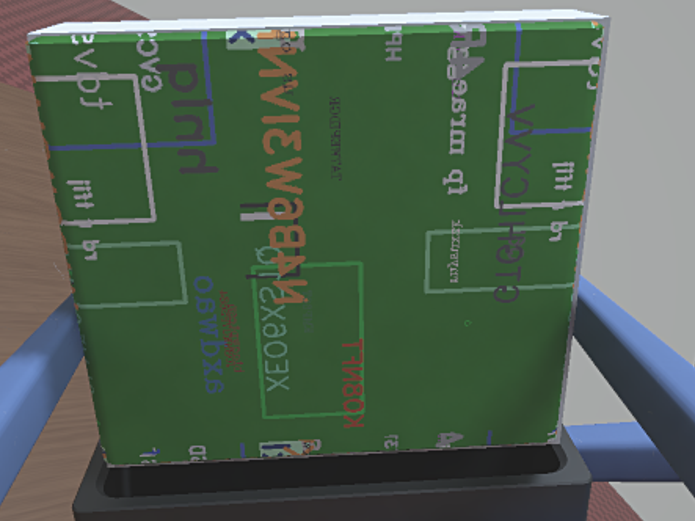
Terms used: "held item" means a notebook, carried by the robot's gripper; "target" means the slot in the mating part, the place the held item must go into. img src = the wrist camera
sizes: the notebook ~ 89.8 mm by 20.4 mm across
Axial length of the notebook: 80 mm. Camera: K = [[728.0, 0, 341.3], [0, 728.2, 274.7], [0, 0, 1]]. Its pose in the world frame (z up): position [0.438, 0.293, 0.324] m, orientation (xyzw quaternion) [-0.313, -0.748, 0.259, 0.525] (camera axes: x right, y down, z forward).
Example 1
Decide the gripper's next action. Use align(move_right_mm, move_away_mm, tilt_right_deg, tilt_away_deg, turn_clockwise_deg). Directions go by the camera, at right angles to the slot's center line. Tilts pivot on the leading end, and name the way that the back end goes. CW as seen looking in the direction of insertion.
align(0.0, 0.0, 0, 0, 0)
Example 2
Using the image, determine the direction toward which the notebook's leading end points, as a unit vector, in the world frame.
[-0.21, 0.61, -0.77]
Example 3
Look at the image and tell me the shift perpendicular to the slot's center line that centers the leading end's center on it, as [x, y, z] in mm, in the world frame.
[0.0, 0.0, 0.0]
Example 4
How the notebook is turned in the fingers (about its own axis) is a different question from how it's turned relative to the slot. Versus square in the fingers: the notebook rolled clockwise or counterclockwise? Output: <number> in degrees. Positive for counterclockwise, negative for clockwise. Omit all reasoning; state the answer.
0
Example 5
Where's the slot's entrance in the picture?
(332, 445)
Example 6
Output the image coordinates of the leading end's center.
(332, 427)
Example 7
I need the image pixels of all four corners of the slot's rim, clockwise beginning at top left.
(123, 425), (533, 403), (566, 468), (97, 494)
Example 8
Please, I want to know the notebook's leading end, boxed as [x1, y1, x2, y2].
[105, 393, 557, 467]
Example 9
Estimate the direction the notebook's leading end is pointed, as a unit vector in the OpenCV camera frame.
[0.02, 0.91, 0.40]
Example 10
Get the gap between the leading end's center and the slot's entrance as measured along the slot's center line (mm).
4.5
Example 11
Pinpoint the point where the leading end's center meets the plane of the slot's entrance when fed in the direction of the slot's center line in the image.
(332, 445)
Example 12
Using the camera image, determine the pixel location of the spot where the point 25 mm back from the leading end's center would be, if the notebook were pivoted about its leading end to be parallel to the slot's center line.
(328, 320)
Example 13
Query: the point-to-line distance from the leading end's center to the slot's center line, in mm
0.0
